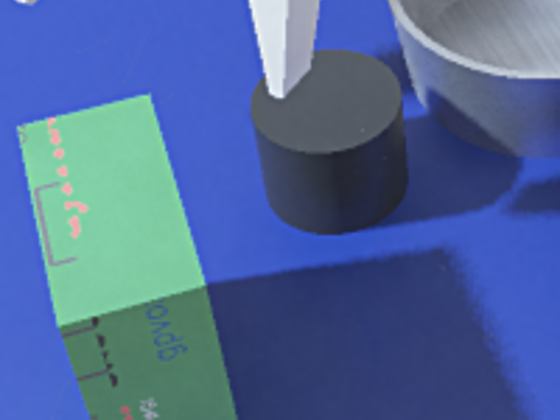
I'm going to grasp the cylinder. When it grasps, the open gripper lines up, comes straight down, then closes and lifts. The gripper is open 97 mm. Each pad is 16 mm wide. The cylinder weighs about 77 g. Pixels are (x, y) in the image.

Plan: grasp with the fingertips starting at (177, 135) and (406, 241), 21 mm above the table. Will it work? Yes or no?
No
